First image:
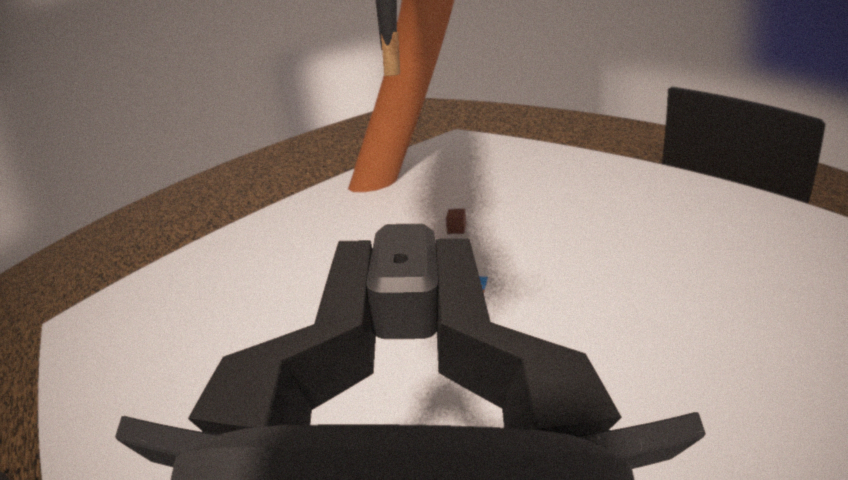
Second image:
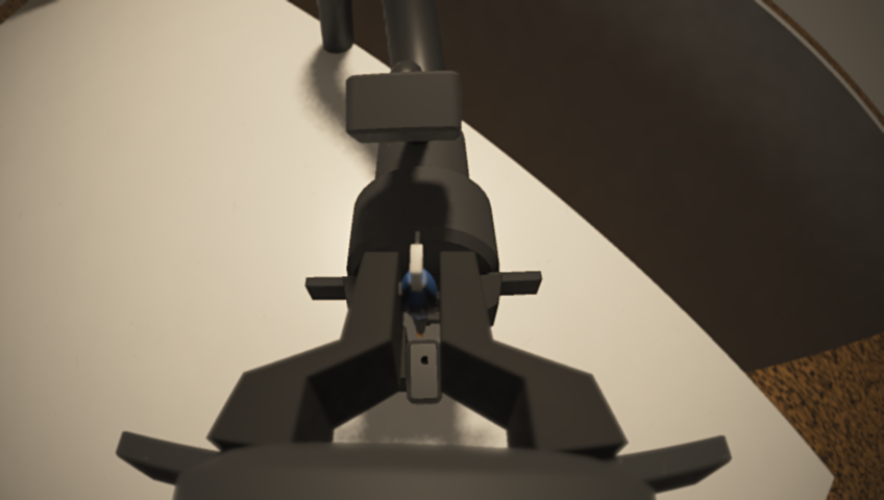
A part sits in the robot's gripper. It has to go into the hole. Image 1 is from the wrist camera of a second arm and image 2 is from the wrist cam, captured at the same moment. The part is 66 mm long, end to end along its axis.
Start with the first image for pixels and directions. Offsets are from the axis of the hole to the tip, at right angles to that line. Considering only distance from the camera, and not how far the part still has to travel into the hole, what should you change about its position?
Move it farther from the camera

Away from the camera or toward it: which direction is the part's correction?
Away from the camera.

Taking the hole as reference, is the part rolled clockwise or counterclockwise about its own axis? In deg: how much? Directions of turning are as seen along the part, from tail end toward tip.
2.1° clockwise
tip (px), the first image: [390, 74]
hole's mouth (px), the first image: [399, 258]
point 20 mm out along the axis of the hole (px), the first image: [395, 174]
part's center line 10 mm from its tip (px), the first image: [387, 19]
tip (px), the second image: [421, 332]
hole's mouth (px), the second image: [425, 360]
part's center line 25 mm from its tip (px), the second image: [419, 313]
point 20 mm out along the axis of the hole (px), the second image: [423, 352]
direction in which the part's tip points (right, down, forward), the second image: [-0.03, 0.40, 0.91]
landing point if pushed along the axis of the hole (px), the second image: [424, 352]
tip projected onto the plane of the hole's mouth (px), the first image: [399, 266]
